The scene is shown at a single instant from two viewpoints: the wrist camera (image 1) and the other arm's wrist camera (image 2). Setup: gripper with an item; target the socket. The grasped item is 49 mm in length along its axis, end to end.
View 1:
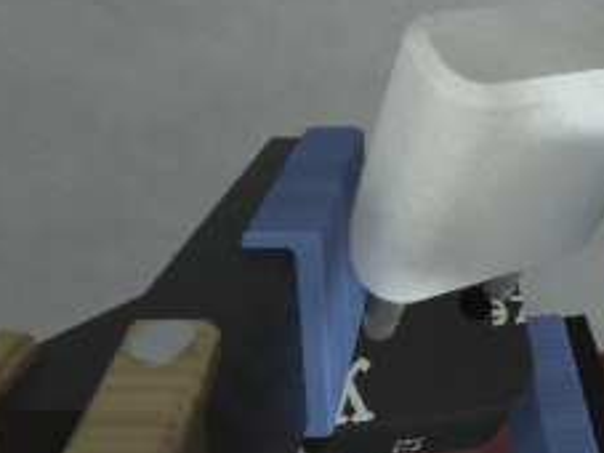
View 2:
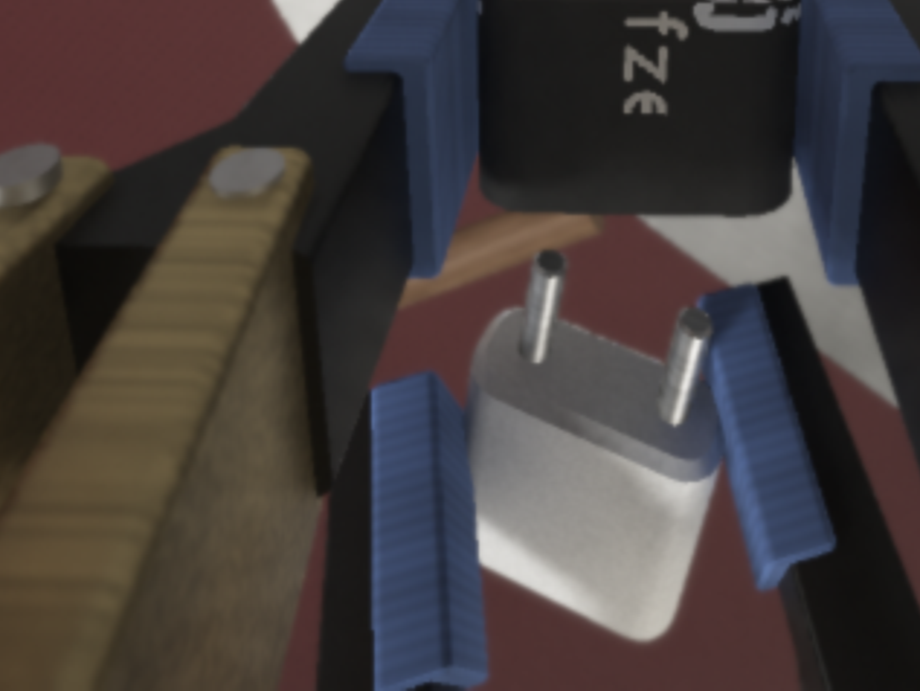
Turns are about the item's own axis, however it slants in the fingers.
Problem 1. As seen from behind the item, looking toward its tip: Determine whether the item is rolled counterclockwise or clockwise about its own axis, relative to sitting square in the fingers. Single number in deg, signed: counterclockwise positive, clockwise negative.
29
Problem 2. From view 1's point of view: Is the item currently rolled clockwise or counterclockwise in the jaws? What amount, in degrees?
Counterclockwise, 29 deg
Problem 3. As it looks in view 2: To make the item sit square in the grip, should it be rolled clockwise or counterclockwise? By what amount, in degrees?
Counterclockwise, 29 deg
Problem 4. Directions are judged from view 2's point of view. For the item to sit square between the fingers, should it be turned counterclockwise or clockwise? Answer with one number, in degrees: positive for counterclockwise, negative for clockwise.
29
